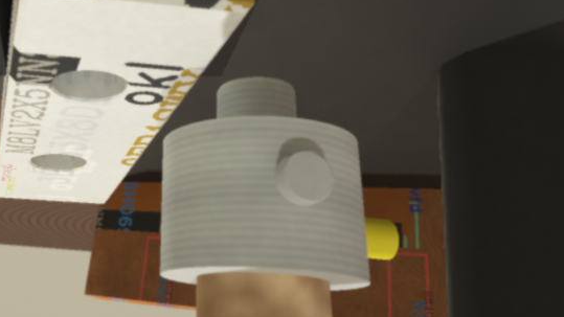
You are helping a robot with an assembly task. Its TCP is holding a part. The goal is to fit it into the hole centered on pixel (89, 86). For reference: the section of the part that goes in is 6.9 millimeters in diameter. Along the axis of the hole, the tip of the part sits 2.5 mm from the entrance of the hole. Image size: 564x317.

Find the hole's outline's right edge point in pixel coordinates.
(127, 86)
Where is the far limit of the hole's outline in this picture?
(93, 100)
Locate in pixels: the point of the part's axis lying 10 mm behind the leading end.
(259, 199)
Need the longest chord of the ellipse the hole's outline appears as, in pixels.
76
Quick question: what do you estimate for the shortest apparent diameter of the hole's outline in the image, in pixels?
30
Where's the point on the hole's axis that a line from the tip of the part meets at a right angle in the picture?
(89, 110)
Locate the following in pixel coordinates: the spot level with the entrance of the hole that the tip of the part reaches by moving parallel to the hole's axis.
(253, 65)
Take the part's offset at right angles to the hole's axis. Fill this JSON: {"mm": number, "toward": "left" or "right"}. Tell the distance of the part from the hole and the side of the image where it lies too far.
{"mm": 15.8, "toward": "right"}
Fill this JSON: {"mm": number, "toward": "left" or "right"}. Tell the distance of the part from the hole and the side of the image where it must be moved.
{"mm": 15.8, "toward": "left"}
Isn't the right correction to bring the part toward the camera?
No
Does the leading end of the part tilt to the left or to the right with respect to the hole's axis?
right
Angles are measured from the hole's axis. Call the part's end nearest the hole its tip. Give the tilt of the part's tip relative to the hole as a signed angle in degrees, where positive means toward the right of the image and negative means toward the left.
+3°
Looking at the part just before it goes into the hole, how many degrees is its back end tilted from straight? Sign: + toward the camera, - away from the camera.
-2°
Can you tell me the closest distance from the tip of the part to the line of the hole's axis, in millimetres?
16.4
